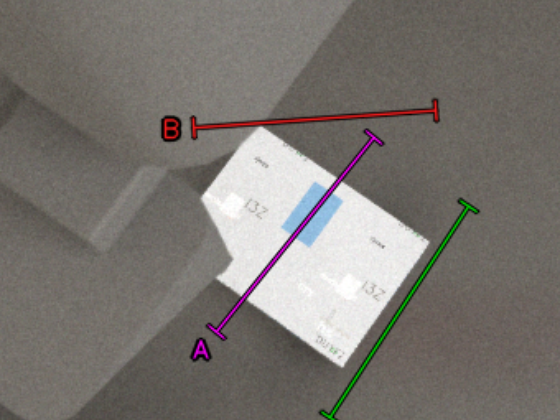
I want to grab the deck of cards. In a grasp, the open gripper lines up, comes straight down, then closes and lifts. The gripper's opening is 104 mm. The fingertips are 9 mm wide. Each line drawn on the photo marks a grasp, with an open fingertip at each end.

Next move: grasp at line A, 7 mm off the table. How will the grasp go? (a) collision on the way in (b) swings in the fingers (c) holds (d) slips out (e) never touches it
c
